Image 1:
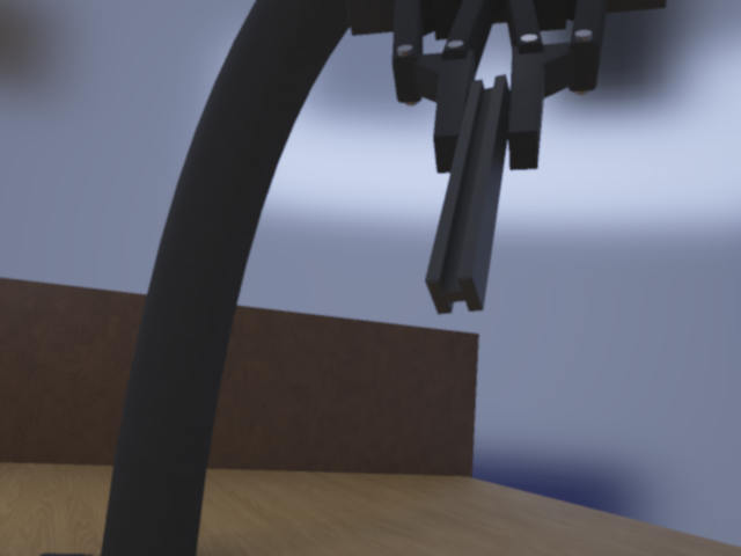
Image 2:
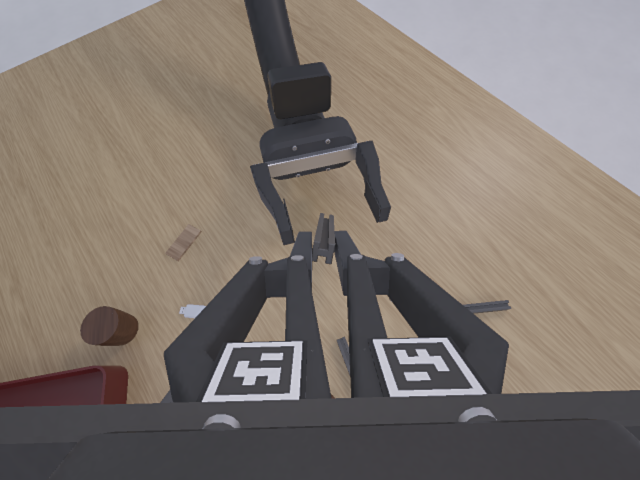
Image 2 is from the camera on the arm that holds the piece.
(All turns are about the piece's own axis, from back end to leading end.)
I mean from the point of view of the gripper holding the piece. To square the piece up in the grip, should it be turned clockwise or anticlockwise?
Anticlockwise

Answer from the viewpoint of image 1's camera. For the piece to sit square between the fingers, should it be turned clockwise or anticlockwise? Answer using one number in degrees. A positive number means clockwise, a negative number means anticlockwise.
10.2

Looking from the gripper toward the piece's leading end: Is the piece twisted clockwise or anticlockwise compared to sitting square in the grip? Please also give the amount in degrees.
Clockwise, 10.2°

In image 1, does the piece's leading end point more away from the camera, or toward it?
Toward

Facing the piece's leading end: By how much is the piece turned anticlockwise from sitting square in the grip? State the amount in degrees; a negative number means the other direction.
10.2
